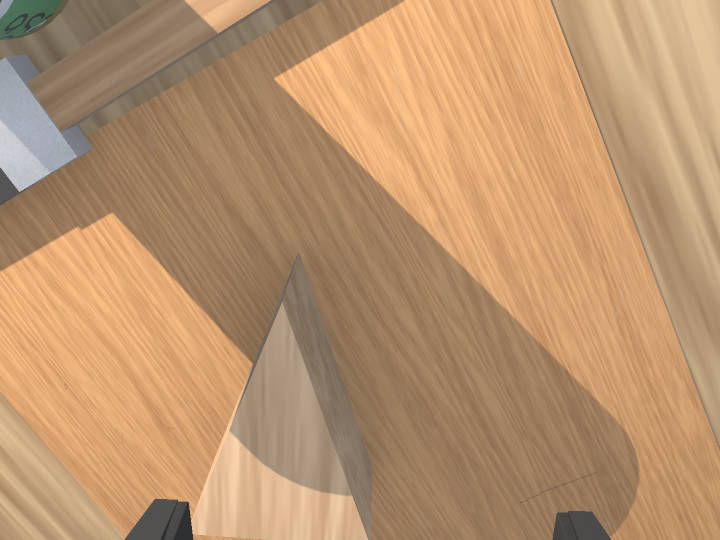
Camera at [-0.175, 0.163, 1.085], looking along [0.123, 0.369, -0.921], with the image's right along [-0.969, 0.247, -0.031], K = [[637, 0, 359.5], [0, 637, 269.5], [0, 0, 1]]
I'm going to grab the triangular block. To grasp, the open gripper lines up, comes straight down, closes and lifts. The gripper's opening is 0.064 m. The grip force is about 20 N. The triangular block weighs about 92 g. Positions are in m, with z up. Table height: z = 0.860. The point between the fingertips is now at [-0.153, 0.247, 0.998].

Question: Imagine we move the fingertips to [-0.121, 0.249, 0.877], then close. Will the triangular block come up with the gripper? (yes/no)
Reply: yes

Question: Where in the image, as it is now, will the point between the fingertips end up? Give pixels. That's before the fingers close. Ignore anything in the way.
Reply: [290, 293]

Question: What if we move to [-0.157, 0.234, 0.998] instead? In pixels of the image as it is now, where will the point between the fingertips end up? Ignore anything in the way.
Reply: [371, 470]

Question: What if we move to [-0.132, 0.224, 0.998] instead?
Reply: [218, 448]
